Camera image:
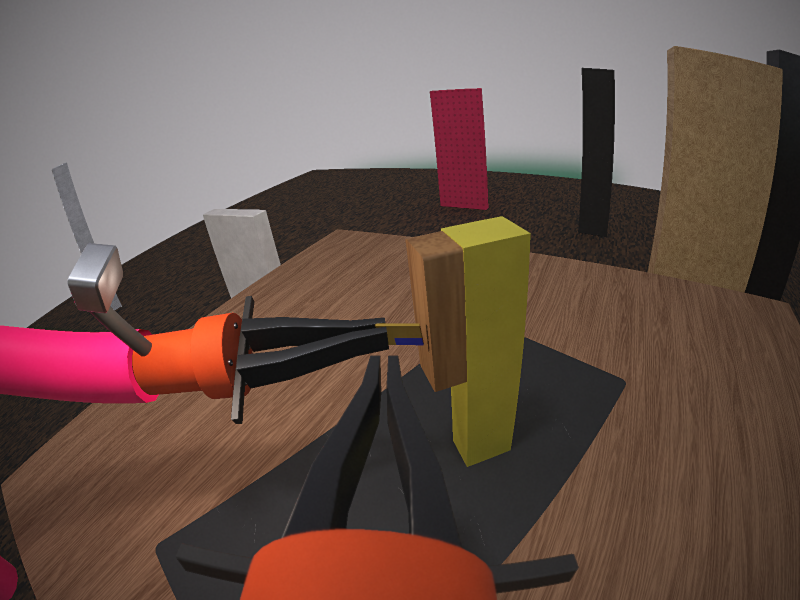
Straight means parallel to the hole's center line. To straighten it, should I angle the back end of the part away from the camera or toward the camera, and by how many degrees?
Toward the camera, 21 degrees
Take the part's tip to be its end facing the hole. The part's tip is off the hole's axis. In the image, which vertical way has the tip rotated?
Down
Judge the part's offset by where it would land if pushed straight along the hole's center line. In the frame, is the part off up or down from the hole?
up
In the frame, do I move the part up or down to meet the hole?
down
